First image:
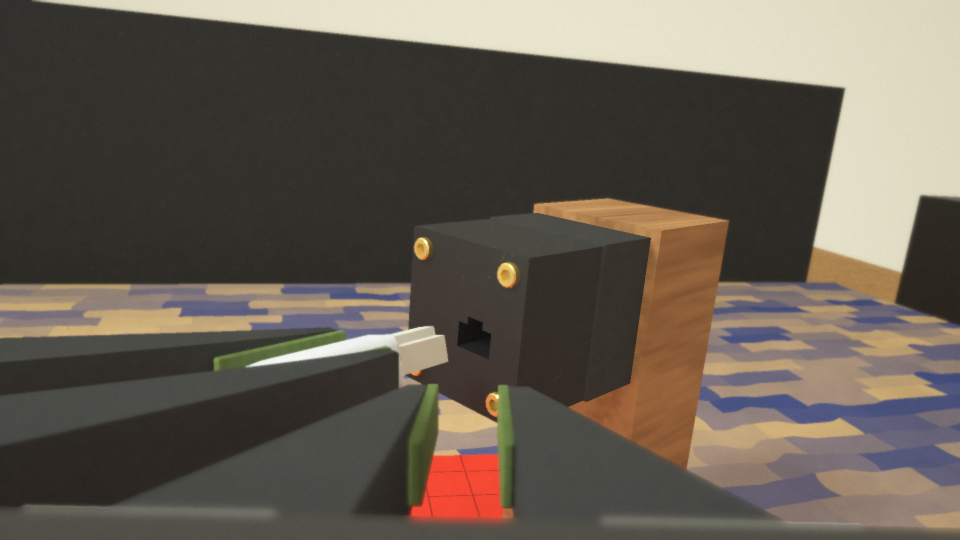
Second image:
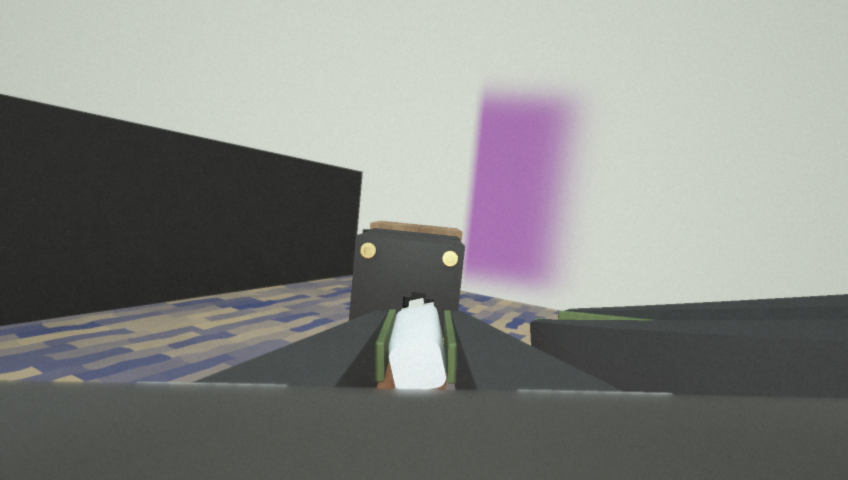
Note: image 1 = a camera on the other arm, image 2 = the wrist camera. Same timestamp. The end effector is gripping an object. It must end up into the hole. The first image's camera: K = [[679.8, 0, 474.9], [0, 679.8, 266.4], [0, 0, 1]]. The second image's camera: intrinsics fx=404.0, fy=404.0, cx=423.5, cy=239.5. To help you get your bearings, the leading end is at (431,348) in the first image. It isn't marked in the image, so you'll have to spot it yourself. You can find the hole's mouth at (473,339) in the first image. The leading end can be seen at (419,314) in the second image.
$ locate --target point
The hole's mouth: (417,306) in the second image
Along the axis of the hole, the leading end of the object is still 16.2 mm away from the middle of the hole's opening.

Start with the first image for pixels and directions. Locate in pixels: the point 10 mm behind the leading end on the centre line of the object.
(400,356)
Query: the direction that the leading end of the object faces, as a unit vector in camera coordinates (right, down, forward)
[0.69, -0.12, 0.71]
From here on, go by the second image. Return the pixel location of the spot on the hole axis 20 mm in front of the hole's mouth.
(415,320)
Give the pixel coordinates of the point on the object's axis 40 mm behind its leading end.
(418,354)
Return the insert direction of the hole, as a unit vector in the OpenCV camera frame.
[0.02, -0.07, 1.00]
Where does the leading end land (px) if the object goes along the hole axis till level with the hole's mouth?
(420,303)
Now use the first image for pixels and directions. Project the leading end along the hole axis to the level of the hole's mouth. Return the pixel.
(476,336)
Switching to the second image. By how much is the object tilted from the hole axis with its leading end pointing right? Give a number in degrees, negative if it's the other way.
-1
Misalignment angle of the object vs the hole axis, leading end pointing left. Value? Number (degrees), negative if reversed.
1
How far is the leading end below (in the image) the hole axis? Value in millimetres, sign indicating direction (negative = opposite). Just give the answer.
-1.3
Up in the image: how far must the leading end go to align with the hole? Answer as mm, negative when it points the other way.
-1.3
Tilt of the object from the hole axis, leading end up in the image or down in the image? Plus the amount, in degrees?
0 degrees
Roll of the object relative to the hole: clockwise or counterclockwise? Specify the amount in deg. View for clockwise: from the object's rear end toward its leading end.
Counterclockwise, 18 degrees
